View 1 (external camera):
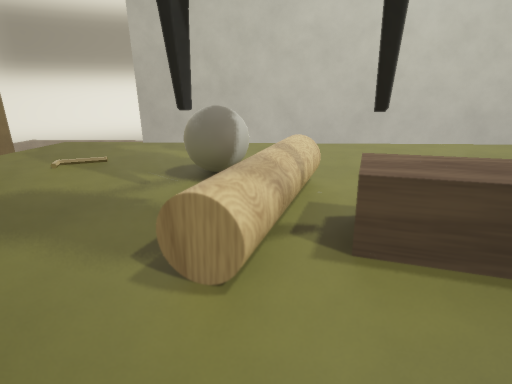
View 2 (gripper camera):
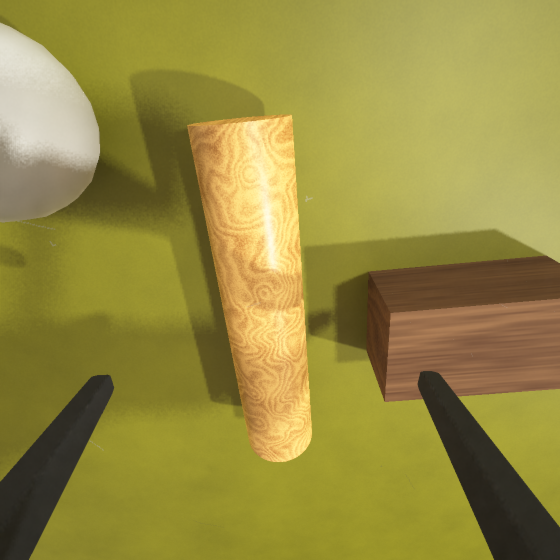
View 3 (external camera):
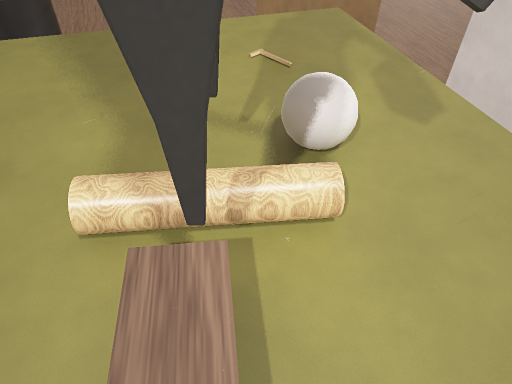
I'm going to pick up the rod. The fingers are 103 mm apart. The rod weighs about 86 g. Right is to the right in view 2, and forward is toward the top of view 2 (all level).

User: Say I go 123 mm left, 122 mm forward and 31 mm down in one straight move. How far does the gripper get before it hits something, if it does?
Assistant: All the way
